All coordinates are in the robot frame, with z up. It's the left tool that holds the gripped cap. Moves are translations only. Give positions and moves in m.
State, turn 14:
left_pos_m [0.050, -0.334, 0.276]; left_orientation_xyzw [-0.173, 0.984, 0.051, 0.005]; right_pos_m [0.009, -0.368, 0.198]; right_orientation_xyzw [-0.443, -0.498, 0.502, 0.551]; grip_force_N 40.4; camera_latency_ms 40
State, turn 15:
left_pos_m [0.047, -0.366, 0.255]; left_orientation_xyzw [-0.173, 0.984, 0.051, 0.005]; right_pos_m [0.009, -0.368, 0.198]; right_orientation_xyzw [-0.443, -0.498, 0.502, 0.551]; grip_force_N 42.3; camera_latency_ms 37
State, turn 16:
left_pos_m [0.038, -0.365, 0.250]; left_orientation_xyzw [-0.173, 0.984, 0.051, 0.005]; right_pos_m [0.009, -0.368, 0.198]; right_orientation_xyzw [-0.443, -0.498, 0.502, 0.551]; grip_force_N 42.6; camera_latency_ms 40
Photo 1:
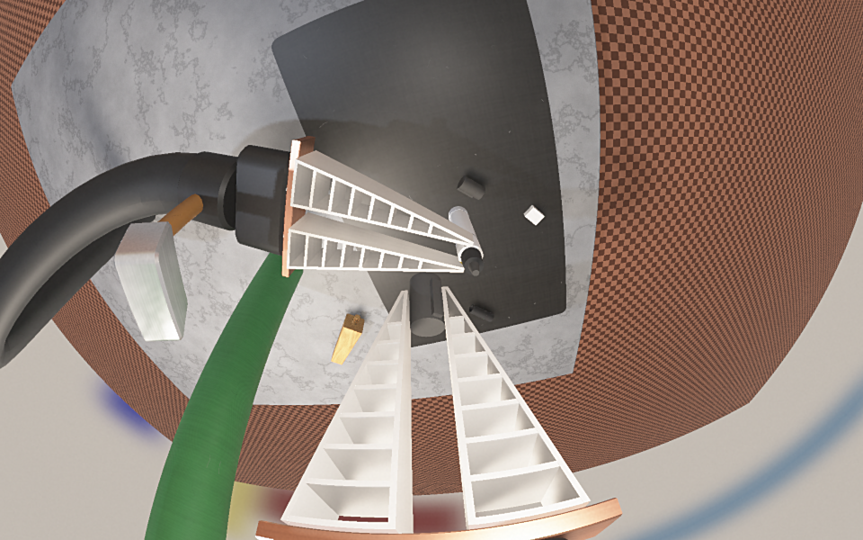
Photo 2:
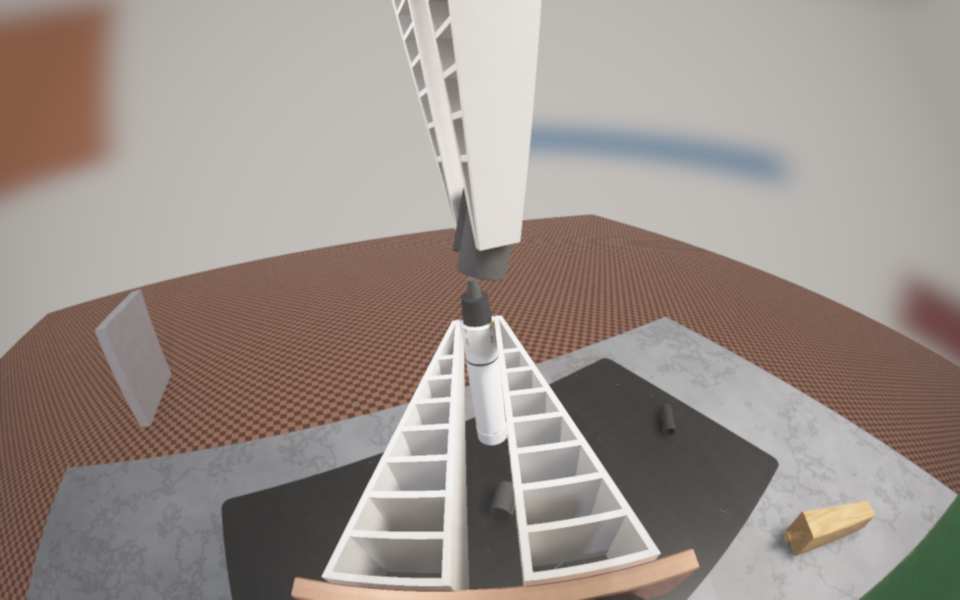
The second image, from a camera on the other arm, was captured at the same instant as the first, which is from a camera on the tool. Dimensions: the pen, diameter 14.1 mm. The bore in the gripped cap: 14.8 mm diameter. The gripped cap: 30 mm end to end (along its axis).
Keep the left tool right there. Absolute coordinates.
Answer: [0.038, -0.365, 0.250]
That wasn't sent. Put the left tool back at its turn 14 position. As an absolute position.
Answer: [0.050, -0.334, 0.276]
